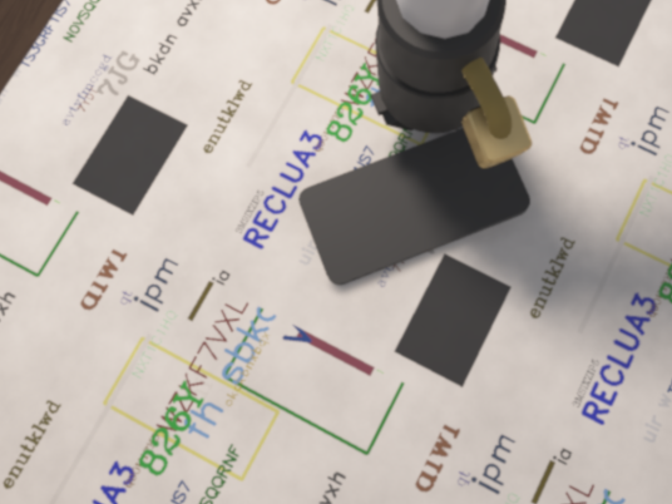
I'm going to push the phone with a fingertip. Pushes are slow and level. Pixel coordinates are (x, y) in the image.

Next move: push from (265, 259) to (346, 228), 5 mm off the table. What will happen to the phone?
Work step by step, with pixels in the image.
In the image, it goes mostly right.
The center of mass is at (414, 201).
The push's line passes through the center of mass.
Pushing right, through the center of mass, slides it with almost no turn.
Answer: It slides along with almost no turn.
